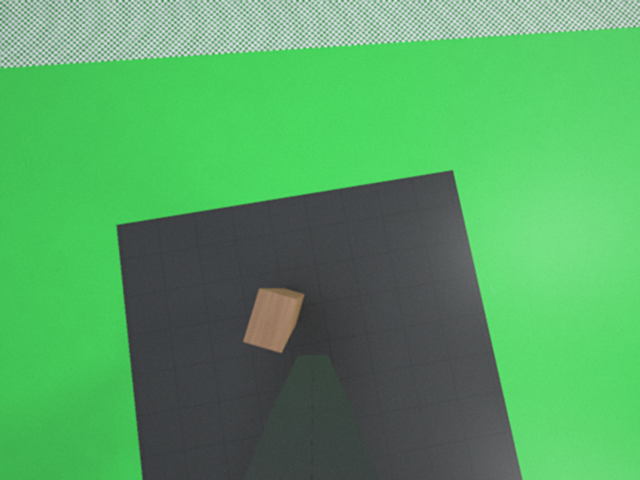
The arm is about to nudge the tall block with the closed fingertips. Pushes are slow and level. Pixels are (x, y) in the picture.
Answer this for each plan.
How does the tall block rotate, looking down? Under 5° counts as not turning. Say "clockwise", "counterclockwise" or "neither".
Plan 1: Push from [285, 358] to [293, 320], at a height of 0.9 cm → counterclockwise
